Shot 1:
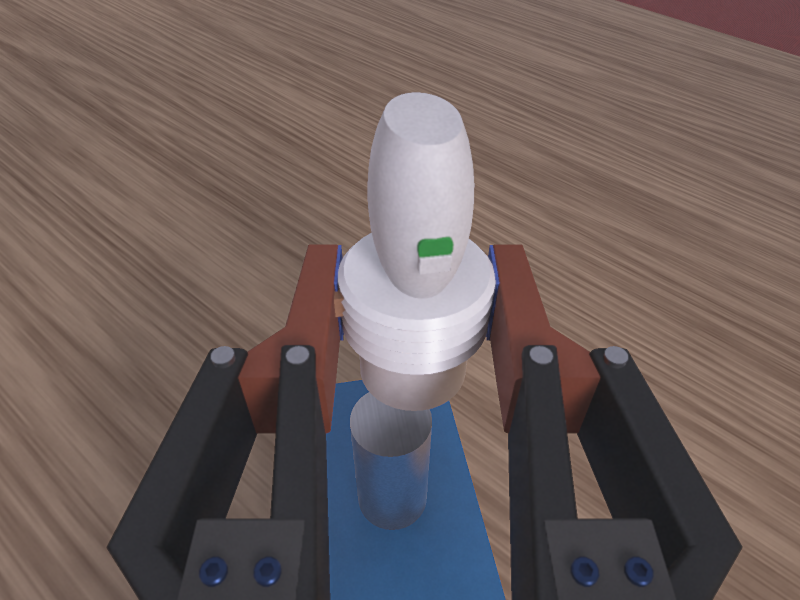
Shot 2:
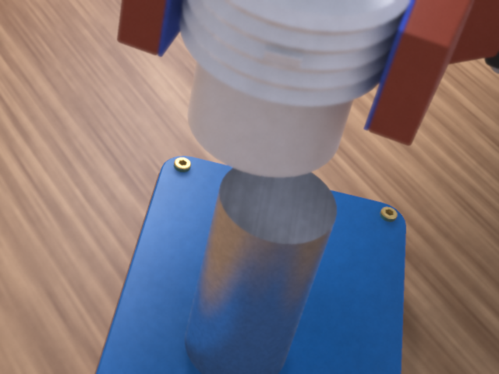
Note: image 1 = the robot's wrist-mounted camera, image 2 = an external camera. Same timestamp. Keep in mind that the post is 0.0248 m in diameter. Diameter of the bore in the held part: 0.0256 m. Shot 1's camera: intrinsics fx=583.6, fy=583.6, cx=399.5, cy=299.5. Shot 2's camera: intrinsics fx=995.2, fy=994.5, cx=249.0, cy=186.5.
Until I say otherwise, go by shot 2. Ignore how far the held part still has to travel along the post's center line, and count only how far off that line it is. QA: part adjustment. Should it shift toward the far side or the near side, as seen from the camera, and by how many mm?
Far side, 3 mm
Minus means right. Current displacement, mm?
7 mm
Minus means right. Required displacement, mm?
-7 mm
